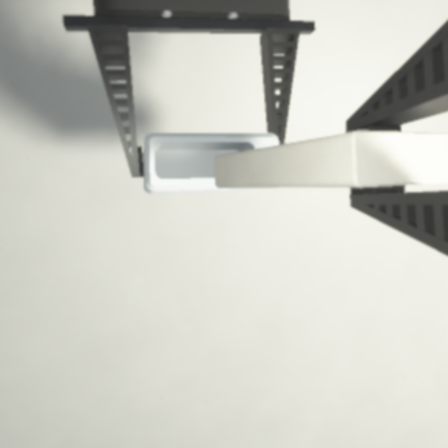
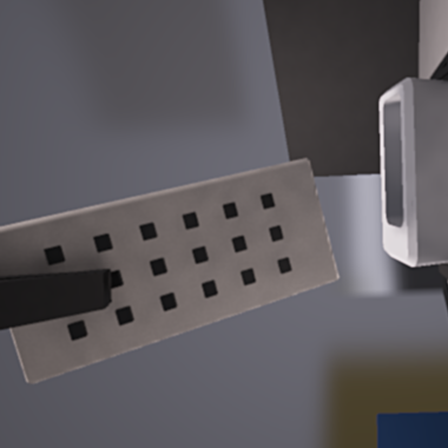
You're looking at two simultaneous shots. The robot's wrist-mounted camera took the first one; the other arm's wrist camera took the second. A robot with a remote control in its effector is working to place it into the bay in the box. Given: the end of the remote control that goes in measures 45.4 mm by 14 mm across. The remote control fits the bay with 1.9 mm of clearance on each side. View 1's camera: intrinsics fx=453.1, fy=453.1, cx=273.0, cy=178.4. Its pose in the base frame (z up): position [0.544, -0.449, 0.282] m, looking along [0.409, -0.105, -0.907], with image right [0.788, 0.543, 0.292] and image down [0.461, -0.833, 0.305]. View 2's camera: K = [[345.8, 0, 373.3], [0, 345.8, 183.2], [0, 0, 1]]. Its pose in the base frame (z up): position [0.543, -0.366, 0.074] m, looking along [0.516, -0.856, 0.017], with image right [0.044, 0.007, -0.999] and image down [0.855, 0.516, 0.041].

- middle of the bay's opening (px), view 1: (206, 160)
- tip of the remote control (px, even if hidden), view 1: (261, 170)
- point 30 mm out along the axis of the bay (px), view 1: (216, 153)
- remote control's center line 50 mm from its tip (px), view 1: (328, 165)
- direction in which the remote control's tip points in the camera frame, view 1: [-0.49, 0.02, 0.87]
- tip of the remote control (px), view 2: (321, 218)
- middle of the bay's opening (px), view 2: (392, 161)
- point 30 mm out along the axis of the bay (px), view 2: (313, 162)
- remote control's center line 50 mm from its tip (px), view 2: (175, 259)
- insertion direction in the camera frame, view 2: [0.94, -0.03, 0.34]
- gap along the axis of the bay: 26.2 mm
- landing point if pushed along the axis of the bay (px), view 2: (386, 214)
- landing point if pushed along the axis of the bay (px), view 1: (248, 174)
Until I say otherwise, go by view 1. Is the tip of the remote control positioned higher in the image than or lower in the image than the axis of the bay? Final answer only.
lower
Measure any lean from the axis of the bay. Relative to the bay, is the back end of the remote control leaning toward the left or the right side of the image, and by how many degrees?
Toward the right side, 13 degrees
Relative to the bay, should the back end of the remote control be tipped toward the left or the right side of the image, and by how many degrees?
Toward the left side, 13 degrees
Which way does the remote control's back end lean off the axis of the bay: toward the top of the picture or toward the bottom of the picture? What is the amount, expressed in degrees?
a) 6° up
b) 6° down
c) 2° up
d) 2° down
d
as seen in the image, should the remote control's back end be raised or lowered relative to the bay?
it should be raised.
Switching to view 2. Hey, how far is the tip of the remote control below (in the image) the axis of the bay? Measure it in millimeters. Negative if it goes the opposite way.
20.3
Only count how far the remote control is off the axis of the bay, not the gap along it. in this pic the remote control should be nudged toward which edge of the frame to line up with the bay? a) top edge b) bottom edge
a
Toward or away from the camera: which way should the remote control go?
Toward the camera
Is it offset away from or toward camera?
Away
